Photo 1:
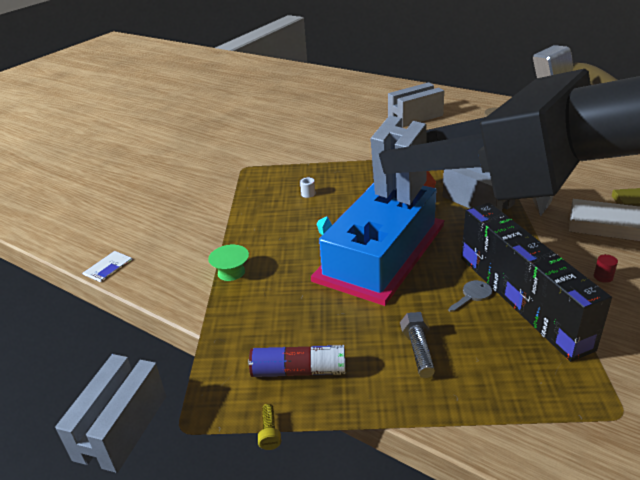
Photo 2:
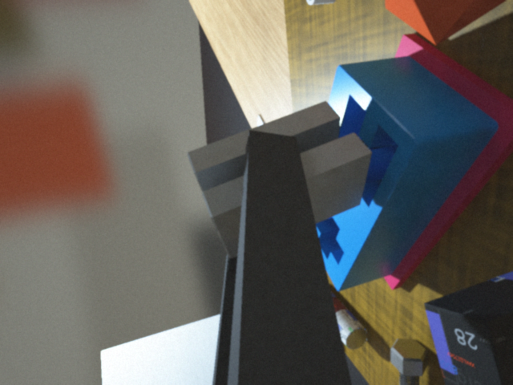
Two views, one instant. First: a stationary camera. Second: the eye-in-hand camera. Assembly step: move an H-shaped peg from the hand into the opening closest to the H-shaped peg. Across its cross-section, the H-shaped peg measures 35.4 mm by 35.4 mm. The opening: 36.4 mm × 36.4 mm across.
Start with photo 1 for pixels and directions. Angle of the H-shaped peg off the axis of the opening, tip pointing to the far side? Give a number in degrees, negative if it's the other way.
+11.4
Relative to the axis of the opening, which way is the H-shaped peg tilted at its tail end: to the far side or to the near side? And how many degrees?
near side, 11.4 deg
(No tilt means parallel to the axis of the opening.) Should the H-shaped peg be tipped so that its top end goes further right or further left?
right
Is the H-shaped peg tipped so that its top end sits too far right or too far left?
left
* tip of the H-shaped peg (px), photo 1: (400, 188)
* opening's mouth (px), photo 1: (400, 195)
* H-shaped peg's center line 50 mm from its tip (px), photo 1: (399, 145)
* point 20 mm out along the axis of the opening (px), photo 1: (401, 176)
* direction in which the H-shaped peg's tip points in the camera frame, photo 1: [0.13, 0.68, 0.72]
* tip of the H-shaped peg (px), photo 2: (344, 153)
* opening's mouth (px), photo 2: (359, 151)
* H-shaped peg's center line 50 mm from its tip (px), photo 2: (242, 194)
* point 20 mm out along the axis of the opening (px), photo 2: (320, 159)
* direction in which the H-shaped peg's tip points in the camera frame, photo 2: [0.92, -0.37, 0.12]
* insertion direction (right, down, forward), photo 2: [0.95, -0.21, 0.25]
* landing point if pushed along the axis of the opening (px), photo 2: (359, 150)
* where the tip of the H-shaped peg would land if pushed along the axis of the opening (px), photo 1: (400, 195)
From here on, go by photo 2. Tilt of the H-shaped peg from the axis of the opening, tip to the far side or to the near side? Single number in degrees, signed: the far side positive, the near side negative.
-6.6
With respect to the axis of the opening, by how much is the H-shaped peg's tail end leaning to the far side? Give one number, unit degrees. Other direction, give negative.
+6.6
